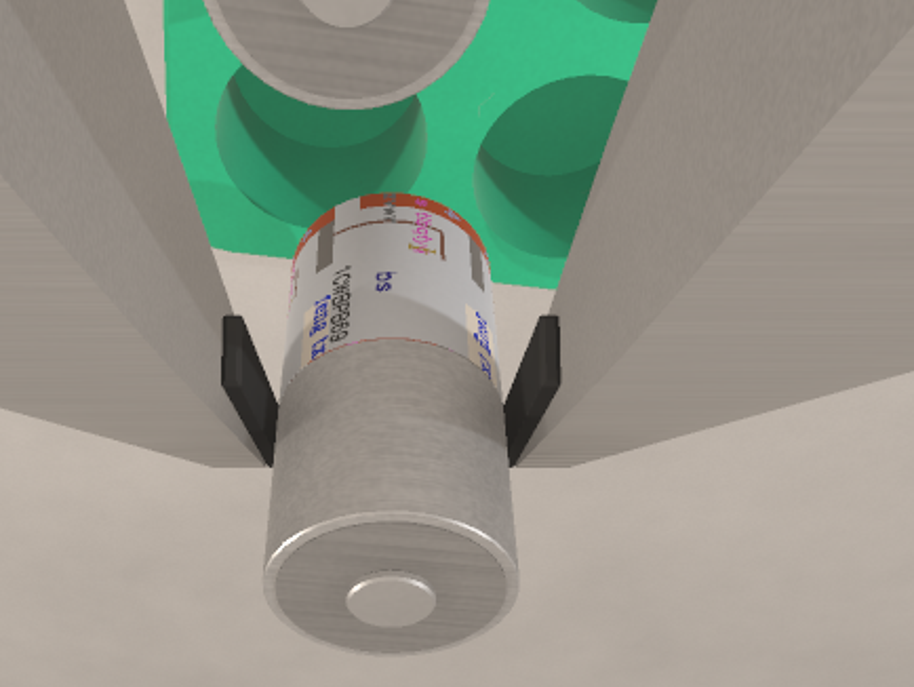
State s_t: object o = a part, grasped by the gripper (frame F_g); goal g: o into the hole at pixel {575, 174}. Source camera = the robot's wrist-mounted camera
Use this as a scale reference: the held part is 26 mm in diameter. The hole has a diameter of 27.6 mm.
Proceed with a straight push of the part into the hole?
No. Move the part 25.6 mm right and 2.4 mm closer to the camera. Then guide it straight in.
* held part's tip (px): (391, 277)
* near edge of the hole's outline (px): (573, 76)
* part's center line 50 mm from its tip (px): (391, 594)
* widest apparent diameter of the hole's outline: 213 px
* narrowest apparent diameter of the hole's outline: 175 px
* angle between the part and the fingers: 61 degrees
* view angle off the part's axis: 38 degrees
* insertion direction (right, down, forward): [-0.01, -0.79, 0.61]
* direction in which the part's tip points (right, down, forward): [0.00, -0.79, 0.61]
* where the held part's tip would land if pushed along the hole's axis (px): (390, 215)
